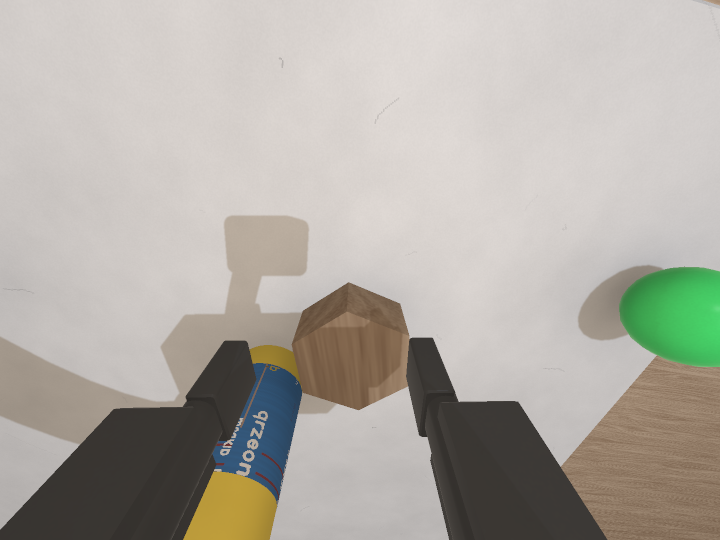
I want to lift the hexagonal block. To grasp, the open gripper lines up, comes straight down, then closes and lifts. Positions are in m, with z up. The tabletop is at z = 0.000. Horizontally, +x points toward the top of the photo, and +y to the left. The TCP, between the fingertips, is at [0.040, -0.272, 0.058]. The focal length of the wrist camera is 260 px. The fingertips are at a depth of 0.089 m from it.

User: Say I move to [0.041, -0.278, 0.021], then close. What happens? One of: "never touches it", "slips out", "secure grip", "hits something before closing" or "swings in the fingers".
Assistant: slips out
